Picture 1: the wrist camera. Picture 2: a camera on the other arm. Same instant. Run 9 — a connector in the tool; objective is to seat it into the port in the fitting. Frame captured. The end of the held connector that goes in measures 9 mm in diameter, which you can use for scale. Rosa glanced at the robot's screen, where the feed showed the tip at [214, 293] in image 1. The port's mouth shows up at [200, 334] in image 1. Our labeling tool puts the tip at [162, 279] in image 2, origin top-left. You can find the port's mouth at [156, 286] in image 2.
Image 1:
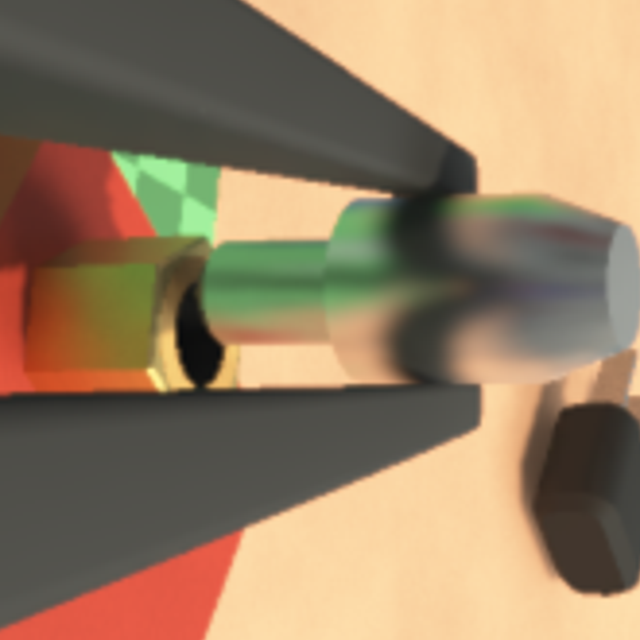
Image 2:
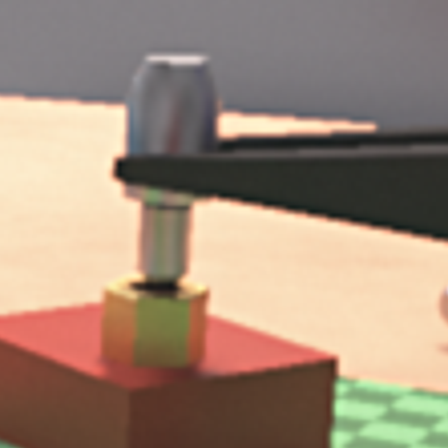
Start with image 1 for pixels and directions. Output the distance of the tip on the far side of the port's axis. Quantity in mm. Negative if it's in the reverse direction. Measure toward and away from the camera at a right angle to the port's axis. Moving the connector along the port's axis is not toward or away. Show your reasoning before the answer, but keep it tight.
Image 1: tip at [214, 293], port at [200, 334]
Image 2: tip at [162, 279], port at [156, 286]
Let g be the gap along the axis, d the offset away from image 1's camera, and s the offset downward in image 1
s ≈ -3.6 mm
In image 1 it looks 1.3 mm out along the axis: 0.88 g + 0.48 d + 0.01 s = 1.3
In image 2 it looks 0.9 mm across the axis (right is positive): -0.99 d + 0.13 s = 0.9
Solving: g = 2.3 mm, d = -1.4 mm
Final answer: -1.4
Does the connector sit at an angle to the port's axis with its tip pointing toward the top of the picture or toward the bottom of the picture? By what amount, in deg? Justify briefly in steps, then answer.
Tip at [214, 293]
30 mm back along its center line: [544, 287]
If it were straight, that would be at [544, 281]
The difference has a component of 5.8 px toward the bottom of the picture
At about 12.3 px/mm, that's 5.8 / 12.3 = 0.5 mm
Its tail end leans asin(0.5 / 30) = 1° that way, so its tip points toward the top of the picture
Final answer: 1° up
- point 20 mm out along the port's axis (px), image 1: [413, 329]
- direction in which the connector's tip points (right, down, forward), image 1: [-0.95, 0.02, 0.32]
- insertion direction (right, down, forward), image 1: [-0.95, 0.03, 0.31]
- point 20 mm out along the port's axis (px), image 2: [163, 170]
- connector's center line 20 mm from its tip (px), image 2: [169, 161]
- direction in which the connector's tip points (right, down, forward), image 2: [-0.01, 0.97, 0.25]
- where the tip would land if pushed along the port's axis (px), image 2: [161, 291]
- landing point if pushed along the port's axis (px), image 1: [191, 293]
